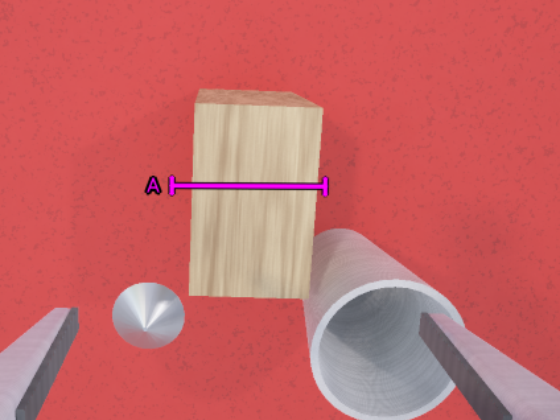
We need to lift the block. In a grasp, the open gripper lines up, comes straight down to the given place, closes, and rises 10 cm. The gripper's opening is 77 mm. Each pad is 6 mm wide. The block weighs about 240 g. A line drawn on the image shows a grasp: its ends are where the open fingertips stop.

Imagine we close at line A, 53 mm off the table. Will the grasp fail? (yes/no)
no
